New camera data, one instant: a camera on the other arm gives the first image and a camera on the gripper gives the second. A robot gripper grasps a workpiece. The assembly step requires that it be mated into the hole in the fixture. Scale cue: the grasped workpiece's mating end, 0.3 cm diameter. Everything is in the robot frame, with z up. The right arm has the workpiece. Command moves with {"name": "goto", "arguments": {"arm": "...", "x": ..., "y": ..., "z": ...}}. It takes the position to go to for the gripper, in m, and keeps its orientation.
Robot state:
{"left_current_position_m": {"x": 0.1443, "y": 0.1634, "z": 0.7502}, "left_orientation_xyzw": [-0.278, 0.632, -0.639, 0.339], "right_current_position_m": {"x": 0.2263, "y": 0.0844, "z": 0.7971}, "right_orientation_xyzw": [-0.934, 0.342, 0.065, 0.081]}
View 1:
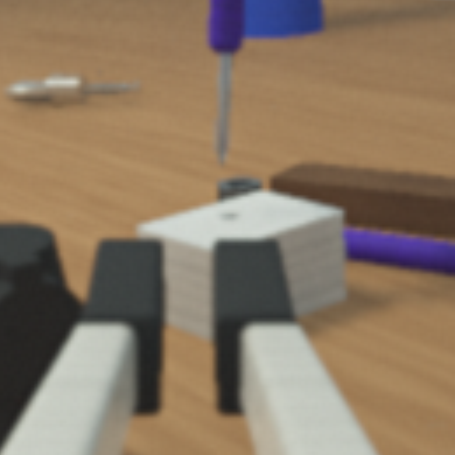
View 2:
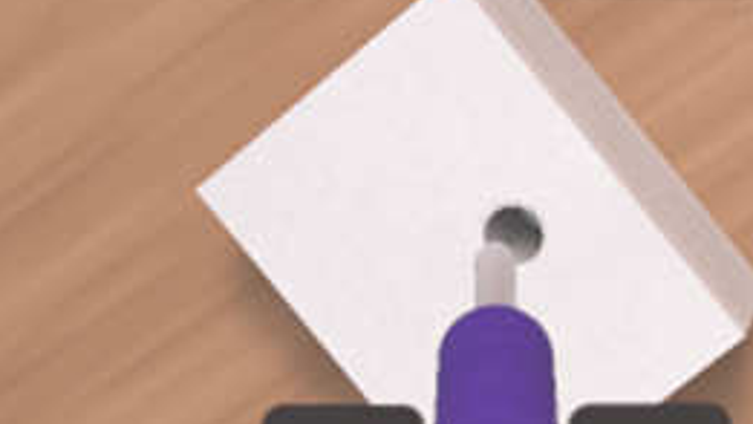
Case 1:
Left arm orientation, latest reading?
[-0.278, 0.632, -0.639, 0.339]

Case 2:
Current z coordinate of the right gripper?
0.7971 m
